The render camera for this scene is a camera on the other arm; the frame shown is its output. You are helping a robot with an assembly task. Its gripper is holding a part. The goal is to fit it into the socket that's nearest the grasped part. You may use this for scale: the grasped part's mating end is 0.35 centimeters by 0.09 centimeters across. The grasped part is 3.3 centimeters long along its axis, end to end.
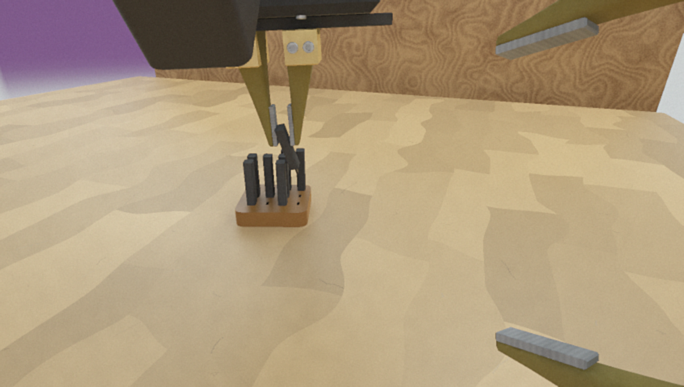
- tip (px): [297, 172]
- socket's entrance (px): [298, 203]
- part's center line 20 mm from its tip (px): [287, 146]
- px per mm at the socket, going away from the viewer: 0.7
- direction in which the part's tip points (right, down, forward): [0.24, 0.74, 0.62]
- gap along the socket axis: 20 mm
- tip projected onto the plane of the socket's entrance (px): [298, 201]
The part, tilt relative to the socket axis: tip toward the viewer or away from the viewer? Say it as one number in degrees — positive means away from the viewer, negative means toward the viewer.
14
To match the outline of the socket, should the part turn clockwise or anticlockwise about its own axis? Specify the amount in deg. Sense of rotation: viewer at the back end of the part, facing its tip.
Unclear from this view: somewhere between 17° clockwise and 64° anticlockwise. I'd look again from closer, or from another side.
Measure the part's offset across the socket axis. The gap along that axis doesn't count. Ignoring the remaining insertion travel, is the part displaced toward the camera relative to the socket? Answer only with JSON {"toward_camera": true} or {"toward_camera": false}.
{"toward_camera": false}
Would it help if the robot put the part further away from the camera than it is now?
No
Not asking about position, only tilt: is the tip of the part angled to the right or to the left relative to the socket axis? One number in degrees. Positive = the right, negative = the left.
16
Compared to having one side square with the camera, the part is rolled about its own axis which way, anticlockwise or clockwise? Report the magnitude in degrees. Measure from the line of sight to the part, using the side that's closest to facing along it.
Unclear from this view: somewhere between 70° clockwise and 12° anticlockwise. A closer look or another angle would help.
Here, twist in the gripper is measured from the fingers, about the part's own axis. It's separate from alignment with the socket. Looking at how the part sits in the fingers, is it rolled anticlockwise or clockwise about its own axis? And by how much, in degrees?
Hard to tell from this view: somewhere between 42° clockwise and 40° anticlockwise. I'd look again from closer, or from another side.
